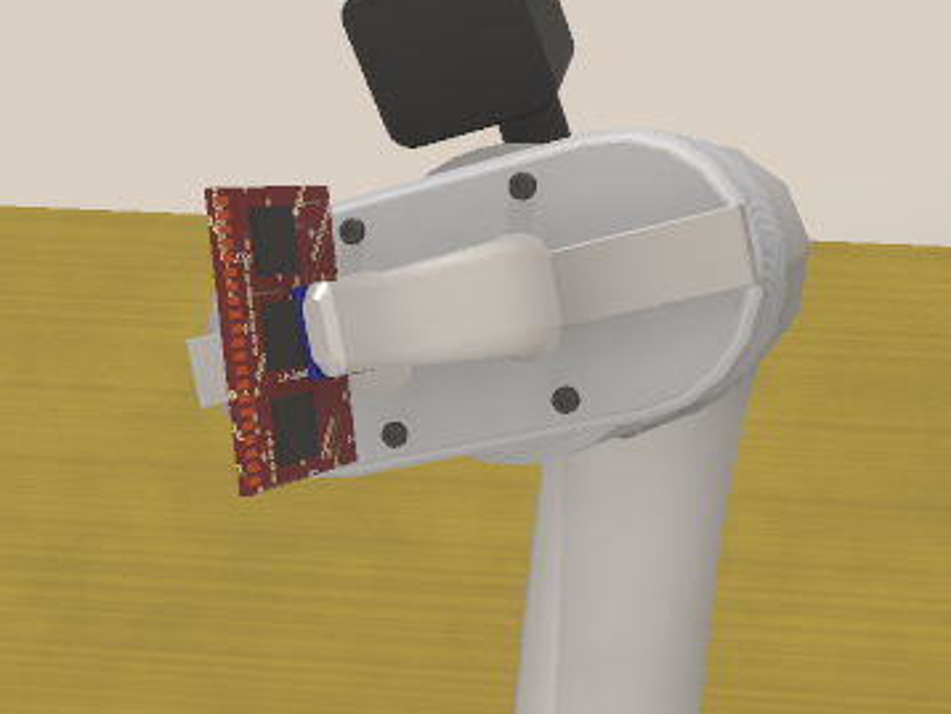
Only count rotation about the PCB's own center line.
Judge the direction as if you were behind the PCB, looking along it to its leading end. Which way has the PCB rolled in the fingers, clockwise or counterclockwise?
Counterclockwise
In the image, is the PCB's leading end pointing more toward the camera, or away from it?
Toward
